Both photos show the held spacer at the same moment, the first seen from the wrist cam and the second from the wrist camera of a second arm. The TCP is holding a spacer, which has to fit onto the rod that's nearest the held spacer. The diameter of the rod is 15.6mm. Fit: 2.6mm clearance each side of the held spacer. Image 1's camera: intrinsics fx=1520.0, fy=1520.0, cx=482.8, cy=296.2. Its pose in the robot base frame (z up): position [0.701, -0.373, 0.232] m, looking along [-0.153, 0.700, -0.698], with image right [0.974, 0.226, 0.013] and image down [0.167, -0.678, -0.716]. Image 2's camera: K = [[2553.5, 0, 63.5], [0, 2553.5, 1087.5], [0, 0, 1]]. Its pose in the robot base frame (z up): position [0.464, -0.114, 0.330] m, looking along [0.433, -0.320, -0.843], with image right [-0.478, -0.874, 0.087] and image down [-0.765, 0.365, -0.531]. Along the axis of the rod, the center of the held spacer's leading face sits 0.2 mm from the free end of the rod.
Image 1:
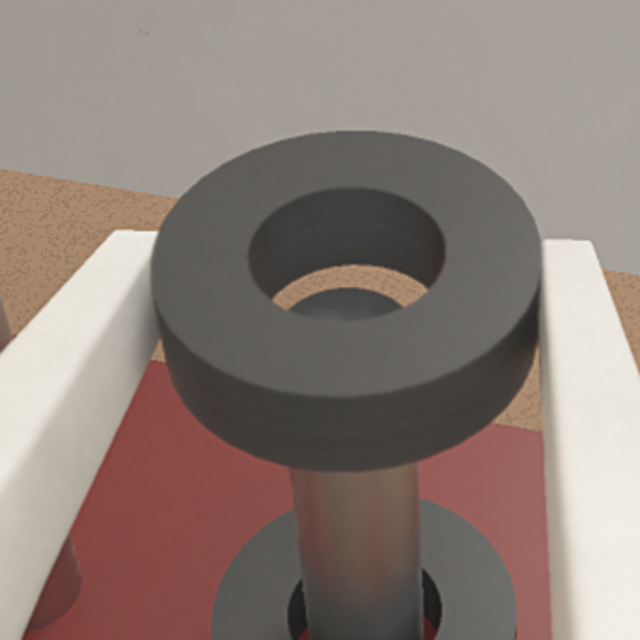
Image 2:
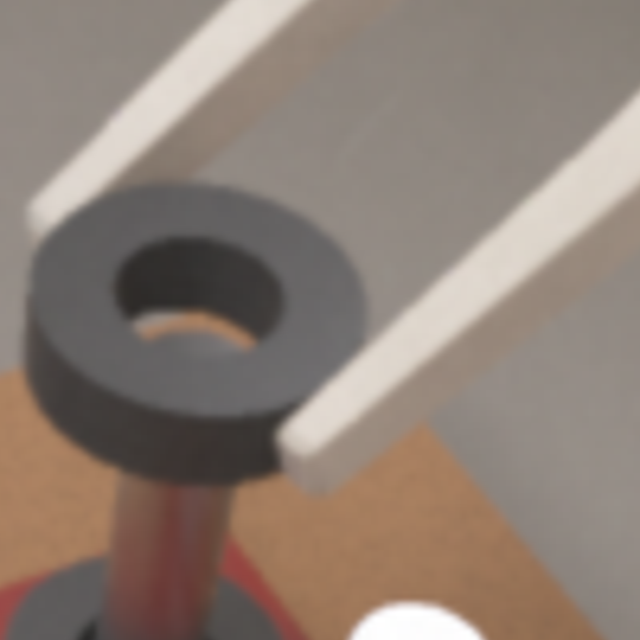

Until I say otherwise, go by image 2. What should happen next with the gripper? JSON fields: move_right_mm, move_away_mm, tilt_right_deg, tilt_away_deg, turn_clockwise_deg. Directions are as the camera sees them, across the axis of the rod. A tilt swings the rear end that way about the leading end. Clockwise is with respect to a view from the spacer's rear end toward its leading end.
{"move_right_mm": 1.2, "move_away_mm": 0.1, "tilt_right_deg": 0, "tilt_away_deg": 0, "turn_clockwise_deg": 0}
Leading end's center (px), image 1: (352, 329)
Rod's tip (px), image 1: (345, 336)
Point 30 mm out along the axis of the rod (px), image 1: (329, 119)
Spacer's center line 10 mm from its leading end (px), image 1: (348, 263)
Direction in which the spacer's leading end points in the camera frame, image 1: [-0.01, 0.72, 0.70]
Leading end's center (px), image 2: (186, 369)
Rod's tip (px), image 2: (196, 371)
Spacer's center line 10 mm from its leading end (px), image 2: (197, 306)
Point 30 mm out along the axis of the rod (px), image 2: (230, 169)
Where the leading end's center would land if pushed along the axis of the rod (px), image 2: (186, 370)
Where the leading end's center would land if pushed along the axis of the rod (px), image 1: (352, 330)
